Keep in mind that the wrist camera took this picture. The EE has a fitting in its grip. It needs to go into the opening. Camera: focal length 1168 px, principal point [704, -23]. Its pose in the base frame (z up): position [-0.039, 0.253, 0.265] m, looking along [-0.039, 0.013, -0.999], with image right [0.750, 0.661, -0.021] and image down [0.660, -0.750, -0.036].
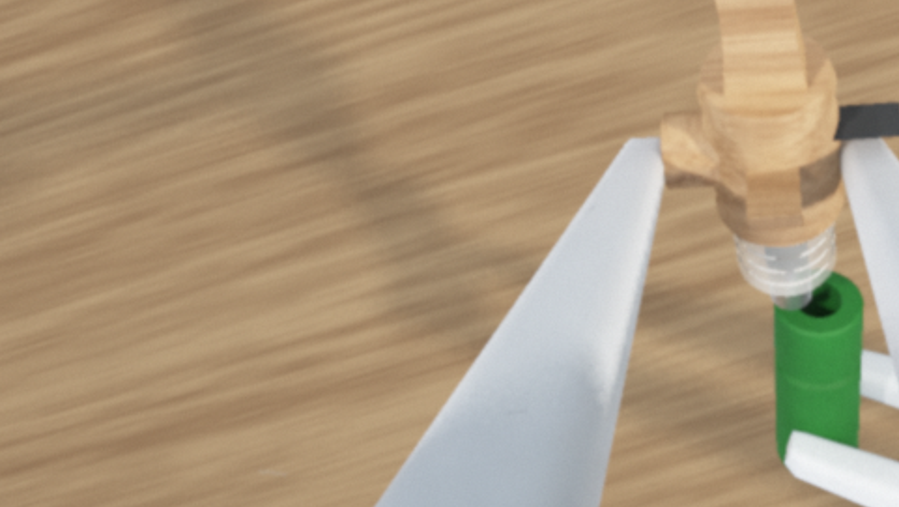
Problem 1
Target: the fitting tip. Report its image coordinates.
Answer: [791, 293]
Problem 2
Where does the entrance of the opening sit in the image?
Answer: [818, 299]
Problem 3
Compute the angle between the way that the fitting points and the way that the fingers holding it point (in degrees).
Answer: 58
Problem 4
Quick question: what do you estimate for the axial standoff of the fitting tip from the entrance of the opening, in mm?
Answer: 1.7
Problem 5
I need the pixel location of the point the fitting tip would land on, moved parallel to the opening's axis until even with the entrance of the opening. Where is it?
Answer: [791, 303]
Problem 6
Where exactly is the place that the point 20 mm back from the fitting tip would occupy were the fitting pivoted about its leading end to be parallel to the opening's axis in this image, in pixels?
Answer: [790, 172]
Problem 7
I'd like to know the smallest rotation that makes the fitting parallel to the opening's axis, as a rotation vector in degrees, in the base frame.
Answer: [-7, -4, -4]
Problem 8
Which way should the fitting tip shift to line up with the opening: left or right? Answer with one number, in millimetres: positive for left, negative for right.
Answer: -3.4
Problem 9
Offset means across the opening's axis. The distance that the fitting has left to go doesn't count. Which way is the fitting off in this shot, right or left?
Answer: It's off to the left.
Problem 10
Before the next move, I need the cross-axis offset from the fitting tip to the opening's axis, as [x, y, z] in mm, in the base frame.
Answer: [2.4, 2.6, -0.3]
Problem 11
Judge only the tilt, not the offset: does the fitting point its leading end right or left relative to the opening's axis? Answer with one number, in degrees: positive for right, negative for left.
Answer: 4
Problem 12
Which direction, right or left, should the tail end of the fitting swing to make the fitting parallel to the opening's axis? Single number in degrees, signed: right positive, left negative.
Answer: 4
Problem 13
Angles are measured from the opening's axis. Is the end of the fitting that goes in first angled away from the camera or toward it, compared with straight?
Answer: away
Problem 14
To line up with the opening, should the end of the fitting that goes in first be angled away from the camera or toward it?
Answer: toward
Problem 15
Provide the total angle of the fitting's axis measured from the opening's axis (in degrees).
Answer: 9
